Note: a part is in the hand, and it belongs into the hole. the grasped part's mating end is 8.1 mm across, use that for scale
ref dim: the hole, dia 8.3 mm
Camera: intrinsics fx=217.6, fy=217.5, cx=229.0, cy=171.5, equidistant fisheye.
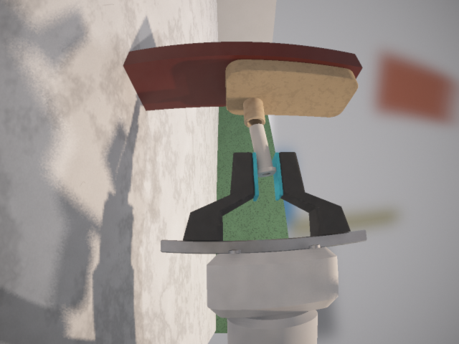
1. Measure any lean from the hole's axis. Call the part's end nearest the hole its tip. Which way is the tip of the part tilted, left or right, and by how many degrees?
Left, 7 degrees
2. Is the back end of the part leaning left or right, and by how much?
Right, 7°
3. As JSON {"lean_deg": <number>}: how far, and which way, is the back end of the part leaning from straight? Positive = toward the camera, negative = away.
{"lean_deg": -6}
